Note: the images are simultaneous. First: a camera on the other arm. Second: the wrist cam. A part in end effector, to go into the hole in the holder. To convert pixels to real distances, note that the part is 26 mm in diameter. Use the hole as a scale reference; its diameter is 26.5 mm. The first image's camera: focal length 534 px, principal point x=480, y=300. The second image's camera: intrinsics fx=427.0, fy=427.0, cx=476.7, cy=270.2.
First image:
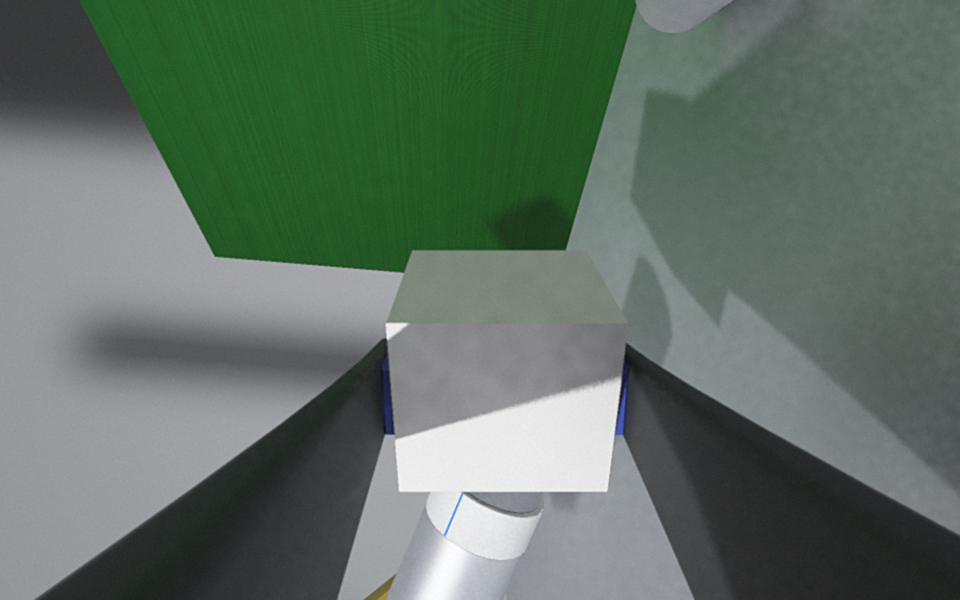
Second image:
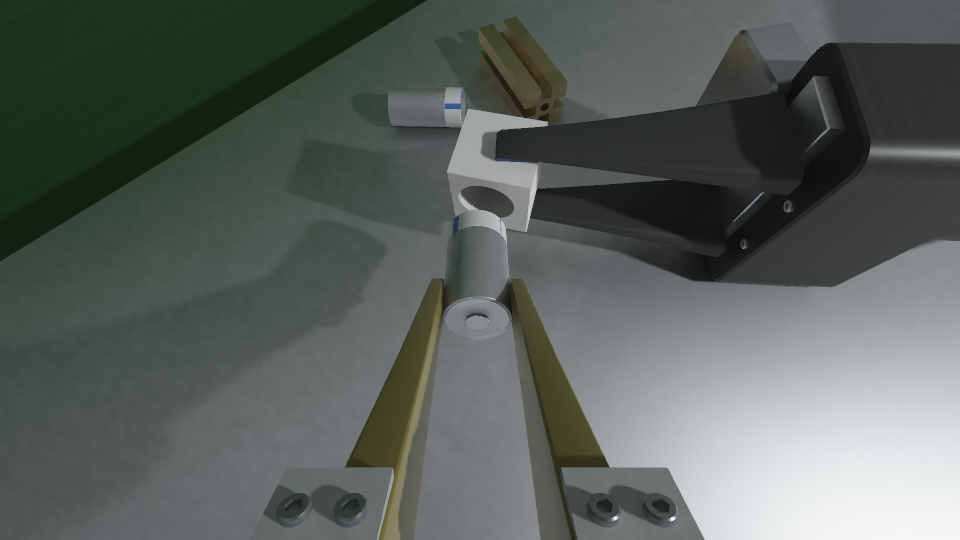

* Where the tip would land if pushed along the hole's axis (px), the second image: x=485, y=202
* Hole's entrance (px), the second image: x=486, y=202
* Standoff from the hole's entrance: 1.58 cm
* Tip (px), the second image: x=477, y=232
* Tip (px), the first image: x=494, y=481
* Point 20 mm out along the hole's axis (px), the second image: x=475, y=240

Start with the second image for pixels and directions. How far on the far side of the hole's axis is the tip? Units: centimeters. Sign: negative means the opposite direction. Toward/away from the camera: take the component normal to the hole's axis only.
0.01

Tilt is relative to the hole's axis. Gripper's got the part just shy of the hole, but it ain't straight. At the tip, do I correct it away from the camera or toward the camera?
Toward

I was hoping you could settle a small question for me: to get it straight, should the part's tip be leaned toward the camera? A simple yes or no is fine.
Yes
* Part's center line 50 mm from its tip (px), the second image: x=477, y=320

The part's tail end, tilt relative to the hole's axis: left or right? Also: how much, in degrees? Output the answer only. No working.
Right, 10°

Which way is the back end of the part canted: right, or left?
It's canted right.
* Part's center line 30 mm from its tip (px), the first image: x=448, y=588
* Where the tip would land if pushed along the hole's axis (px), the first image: x=494, y=426
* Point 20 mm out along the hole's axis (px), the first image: x=493, y=495
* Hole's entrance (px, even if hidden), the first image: x=494, y=427

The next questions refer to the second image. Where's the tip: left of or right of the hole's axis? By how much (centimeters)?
Left, 0.02 cm
